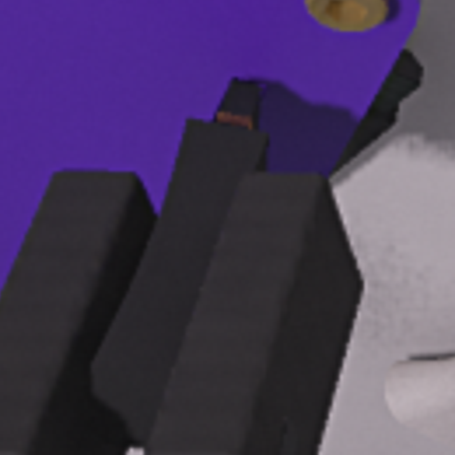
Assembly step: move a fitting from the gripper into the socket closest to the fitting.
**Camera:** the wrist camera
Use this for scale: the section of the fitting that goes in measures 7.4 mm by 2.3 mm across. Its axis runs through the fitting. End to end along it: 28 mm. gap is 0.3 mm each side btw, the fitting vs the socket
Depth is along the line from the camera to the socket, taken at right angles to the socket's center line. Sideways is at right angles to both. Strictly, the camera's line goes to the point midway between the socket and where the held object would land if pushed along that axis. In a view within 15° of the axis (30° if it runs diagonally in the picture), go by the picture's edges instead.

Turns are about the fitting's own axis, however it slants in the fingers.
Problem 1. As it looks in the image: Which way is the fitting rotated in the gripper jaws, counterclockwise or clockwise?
clockwise
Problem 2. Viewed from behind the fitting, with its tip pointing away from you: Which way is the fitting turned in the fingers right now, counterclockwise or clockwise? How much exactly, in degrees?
16 degrees clockwise
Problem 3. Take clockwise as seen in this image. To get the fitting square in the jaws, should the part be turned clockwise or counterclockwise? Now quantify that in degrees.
16 degrees counterclockwise
